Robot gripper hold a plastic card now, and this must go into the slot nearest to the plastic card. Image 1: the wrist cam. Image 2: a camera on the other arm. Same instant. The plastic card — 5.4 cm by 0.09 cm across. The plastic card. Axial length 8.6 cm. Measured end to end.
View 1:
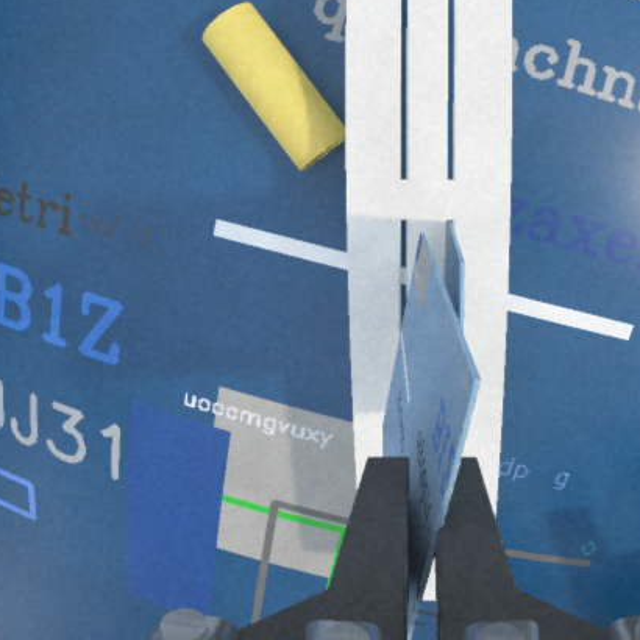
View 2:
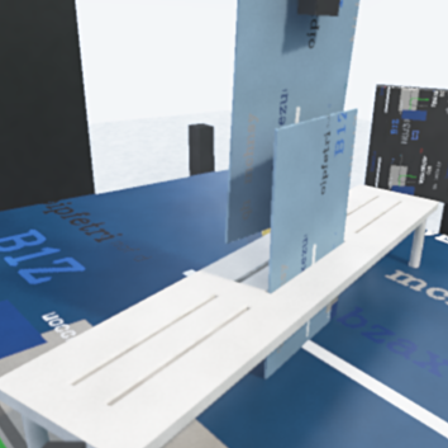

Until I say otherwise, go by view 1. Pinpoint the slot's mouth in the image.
[404, 319]
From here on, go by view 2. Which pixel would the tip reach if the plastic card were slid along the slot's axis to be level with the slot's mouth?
[280, 254]
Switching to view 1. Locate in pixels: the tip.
[401, 334]
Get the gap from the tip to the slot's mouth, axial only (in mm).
12 mm
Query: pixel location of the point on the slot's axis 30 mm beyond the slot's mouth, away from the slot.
[400, 359]
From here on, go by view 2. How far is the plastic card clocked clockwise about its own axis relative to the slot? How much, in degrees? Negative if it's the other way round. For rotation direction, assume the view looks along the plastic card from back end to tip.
11.0
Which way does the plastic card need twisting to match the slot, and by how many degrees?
Counterclockwise, 11.0°
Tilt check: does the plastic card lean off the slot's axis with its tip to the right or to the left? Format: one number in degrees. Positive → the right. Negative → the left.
-2.6
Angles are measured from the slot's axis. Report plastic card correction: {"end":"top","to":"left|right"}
{"end":"top","to":"left"}
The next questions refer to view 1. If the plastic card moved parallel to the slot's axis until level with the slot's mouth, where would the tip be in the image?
[403, 320]
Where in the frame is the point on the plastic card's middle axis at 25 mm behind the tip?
[406, 374]
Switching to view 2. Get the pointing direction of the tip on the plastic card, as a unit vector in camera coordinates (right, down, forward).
[-0.10, 0.87, 0.48]
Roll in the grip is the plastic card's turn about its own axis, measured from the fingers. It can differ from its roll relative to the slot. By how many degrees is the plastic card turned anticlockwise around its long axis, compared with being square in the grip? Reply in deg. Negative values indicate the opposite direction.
-11.0
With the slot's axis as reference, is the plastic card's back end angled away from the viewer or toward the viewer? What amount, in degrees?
Toward, 3.3°
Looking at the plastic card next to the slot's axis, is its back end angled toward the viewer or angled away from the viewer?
Toward
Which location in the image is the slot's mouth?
[281, 254]
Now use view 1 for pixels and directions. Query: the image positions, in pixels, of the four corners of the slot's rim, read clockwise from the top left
[400, 223], [406, 223], [407, 407], [402, 407]
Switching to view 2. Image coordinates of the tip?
[282, 223]
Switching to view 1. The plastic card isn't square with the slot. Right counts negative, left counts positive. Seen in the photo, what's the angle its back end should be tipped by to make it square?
4.1°
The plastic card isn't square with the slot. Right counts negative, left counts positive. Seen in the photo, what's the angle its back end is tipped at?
-4.1°
